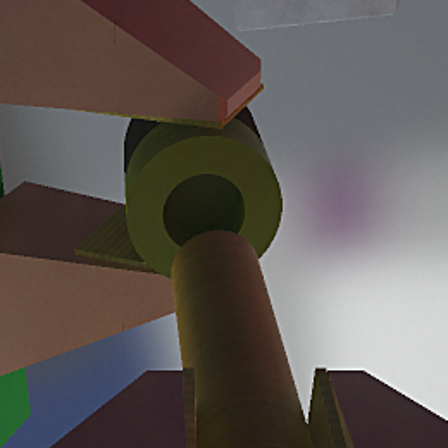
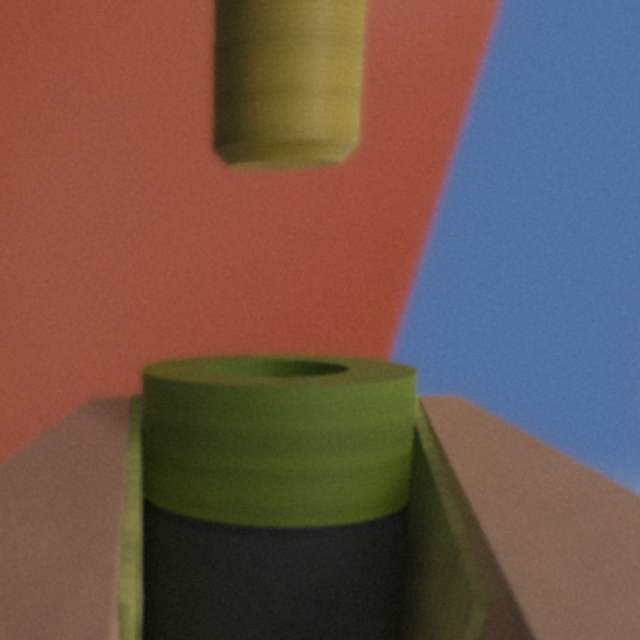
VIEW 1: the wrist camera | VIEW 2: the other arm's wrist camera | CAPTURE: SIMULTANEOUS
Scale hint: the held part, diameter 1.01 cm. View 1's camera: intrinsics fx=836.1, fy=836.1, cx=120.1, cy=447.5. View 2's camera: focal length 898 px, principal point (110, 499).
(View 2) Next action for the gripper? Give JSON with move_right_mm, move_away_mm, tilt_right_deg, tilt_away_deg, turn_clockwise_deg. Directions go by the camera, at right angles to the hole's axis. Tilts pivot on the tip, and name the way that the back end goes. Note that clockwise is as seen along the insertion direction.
{"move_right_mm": 0.0, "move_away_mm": 0.1, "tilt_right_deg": 0, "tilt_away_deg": 0, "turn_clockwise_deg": 0}
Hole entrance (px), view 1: (204, 214)
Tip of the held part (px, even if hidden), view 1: (214, 266)
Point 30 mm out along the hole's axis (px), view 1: (229, 339)
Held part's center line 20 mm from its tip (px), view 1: (233, 362)
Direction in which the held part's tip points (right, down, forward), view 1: [-0.01, -0.64, 0.77]
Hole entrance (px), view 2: (276, 367)
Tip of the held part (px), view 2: (283, 165)
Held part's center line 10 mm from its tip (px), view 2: (288, 8)
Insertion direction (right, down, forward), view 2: [0.01, 0.97, 0.26]
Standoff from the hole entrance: 14 mm
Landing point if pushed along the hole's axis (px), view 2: (276, 367)
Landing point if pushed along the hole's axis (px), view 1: (203, 214)
